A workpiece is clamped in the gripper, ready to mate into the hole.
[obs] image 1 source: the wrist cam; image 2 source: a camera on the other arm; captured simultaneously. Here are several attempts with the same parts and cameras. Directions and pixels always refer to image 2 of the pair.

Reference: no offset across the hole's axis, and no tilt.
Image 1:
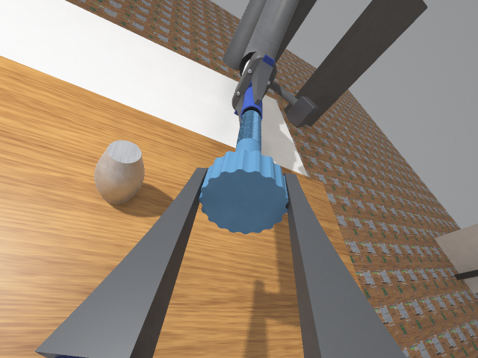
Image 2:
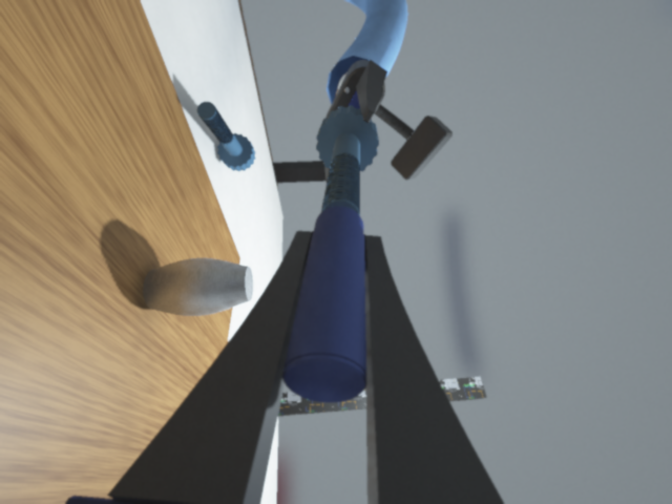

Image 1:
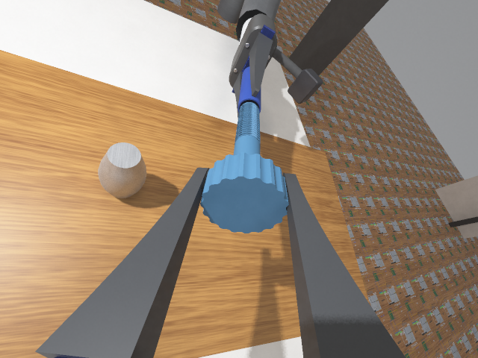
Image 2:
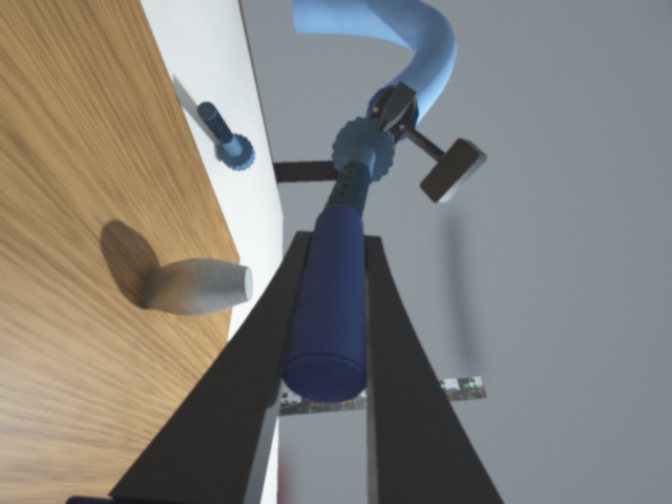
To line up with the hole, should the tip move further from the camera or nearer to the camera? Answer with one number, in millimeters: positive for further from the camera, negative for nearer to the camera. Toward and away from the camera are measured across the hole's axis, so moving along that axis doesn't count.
0.0
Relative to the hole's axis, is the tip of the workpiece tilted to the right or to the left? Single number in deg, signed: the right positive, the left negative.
-7
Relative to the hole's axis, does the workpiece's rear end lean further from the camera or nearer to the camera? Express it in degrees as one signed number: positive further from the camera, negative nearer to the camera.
2
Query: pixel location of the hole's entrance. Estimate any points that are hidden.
(339, 227)
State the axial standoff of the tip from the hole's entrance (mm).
3.9 mm
